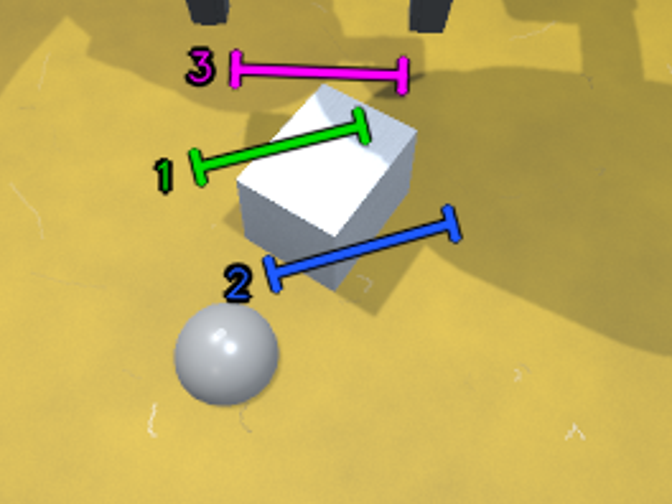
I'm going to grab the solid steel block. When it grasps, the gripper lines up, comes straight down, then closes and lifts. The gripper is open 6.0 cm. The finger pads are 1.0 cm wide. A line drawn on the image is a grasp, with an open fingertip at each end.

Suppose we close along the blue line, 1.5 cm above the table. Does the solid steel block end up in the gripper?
No
